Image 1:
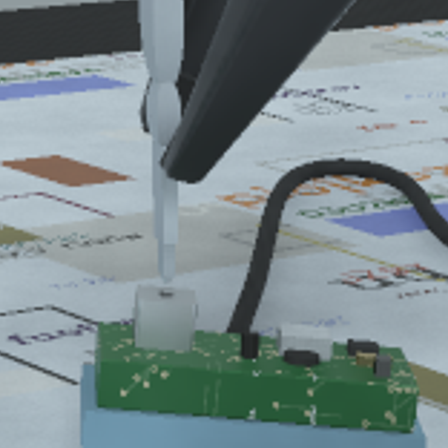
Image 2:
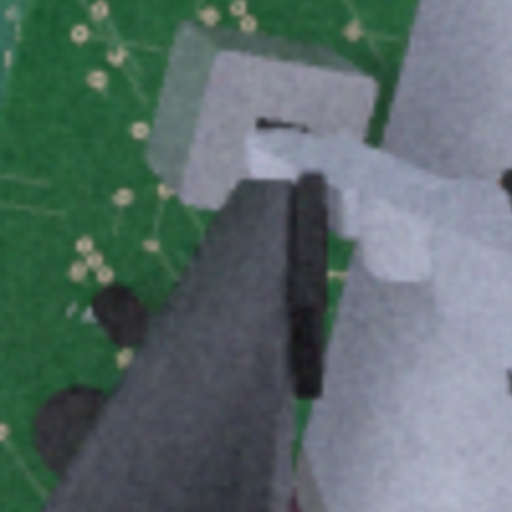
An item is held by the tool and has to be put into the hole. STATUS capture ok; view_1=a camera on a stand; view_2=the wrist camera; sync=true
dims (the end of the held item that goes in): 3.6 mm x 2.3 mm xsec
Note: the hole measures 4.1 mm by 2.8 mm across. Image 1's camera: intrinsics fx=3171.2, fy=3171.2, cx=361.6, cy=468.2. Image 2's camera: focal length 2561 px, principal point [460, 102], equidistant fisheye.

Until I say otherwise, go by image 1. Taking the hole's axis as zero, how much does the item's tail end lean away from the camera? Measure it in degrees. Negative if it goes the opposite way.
-2

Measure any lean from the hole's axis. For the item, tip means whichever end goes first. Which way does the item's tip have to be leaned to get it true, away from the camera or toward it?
Toward
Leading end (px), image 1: [166, 282]
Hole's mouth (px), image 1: [166, 294]
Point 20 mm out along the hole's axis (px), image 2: [375, 223]

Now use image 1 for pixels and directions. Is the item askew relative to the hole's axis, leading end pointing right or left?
Right

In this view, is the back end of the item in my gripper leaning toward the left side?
Yes
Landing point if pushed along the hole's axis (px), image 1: [165, 297]
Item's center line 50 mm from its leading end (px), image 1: [162, 26]
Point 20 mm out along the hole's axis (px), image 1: [176, 194]
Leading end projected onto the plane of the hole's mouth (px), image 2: [248, 130]

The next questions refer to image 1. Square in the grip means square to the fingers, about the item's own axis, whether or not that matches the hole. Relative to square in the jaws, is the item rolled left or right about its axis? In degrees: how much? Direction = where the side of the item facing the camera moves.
Right, 2°
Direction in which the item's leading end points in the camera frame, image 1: [0.00, 0.95, 0.32]
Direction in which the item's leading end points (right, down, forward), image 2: [-0.37, -0.13, 0.92]

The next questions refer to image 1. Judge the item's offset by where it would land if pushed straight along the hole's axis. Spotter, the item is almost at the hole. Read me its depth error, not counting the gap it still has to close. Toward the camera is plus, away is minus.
+3 mm
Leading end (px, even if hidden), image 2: [261, 142]
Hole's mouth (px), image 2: [279, 141]

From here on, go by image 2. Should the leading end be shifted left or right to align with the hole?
Right

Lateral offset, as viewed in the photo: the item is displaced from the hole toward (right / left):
Left
